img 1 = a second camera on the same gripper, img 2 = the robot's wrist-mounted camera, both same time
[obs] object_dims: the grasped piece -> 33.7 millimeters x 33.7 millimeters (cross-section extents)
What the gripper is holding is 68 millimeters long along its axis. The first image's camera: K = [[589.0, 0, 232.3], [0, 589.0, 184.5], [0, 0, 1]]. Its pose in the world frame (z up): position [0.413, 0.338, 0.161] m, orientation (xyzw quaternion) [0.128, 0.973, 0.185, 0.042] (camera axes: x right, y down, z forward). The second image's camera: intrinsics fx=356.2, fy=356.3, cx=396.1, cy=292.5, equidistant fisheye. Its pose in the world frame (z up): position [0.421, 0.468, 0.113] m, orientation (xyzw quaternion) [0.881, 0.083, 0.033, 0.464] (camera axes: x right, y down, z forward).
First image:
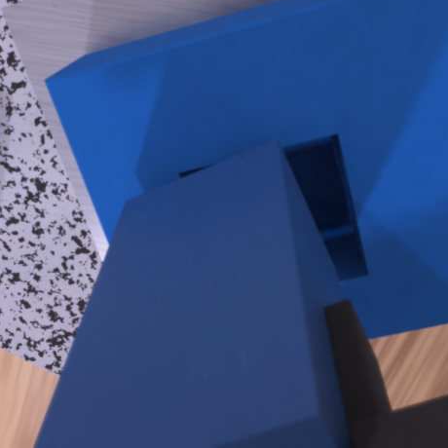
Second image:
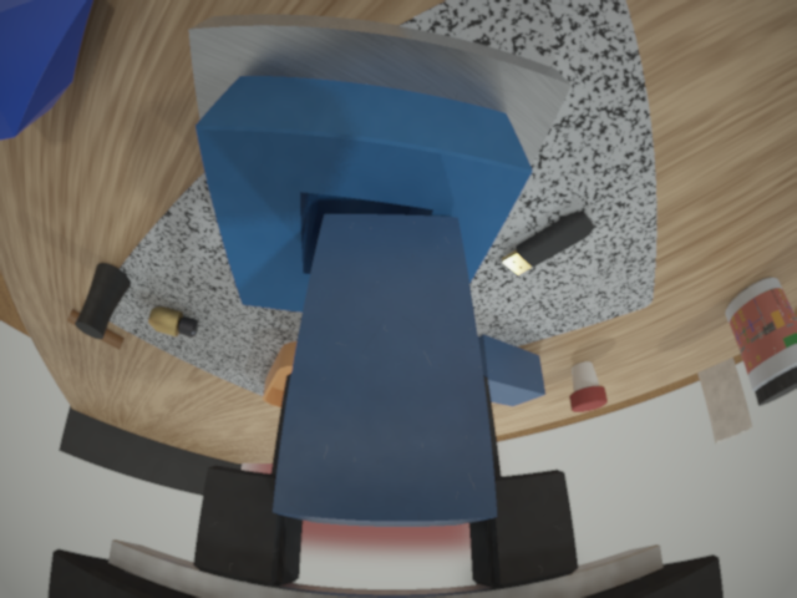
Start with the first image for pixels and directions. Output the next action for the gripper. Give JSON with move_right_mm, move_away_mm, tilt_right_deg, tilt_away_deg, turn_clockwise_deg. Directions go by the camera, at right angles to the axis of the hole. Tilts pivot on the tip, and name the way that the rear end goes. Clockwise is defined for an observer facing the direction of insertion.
{"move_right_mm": 9.1, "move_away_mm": -0.8, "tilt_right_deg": -1, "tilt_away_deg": -4, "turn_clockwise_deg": 9}
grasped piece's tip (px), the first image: (234, 236)
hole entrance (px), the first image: (276, 225)
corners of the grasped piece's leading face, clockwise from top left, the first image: (125, 200), (277, 138), (336, 270), (196, 320)
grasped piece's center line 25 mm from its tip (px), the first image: (232, 311)
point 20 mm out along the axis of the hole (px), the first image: (280, 272)
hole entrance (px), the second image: (360, 244)
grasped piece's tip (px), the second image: (390, 261)
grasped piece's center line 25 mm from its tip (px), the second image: (388, 337)
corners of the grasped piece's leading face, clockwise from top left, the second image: (324, 214), (458, 217), (442, 299), (336, 297)
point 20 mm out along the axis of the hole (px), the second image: (353, 304)
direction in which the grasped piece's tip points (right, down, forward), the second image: [0.01, -0.78, 0.63]
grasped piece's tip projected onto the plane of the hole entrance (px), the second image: (390, 251)
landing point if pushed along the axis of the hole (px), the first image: (234, 229)
